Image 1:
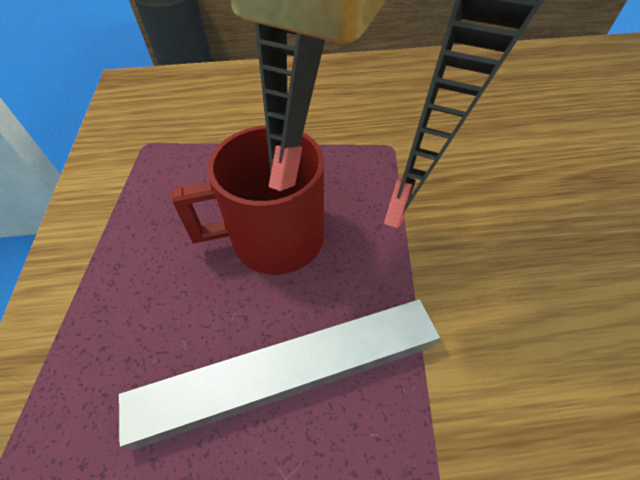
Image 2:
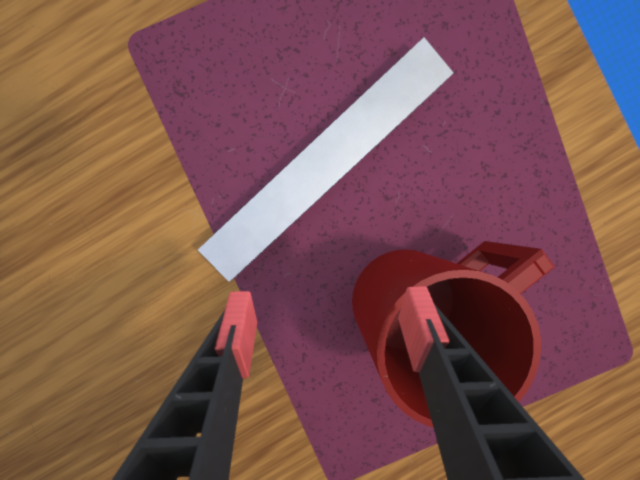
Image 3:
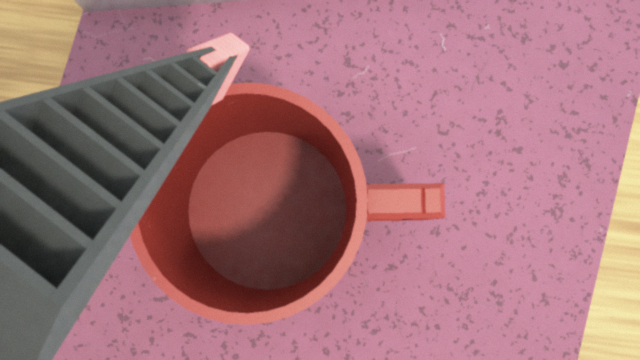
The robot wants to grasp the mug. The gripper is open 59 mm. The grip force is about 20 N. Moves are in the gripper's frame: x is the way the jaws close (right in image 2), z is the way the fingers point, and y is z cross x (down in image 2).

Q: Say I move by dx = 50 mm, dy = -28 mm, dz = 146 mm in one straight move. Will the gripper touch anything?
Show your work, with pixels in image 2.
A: Path of the gripper's tip: [328, 305] to [385, 118]
Height above the table: 98 mm to -6 mm
After 15 mm, a finger hits the mug at [411, 288].
Answer: Yes

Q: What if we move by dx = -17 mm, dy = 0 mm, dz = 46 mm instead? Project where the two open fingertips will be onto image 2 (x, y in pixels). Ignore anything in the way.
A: [232, 236] and [346, 233]

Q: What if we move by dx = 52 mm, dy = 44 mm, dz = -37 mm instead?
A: [389, 447] and [533, 441]

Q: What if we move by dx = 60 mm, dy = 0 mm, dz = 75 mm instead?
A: [372, 203] and [469, 201]

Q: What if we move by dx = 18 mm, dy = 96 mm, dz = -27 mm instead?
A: [306, 458] and [415, 453]

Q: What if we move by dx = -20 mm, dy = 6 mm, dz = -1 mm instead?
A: [205, 319] and [351, 315]

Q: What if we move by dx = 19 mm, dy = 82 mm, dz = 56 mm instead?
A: [307, 314] and [388, 311]

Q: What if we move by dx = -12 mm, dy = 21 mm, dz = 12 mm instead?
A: [238, 314] and [362, 310]
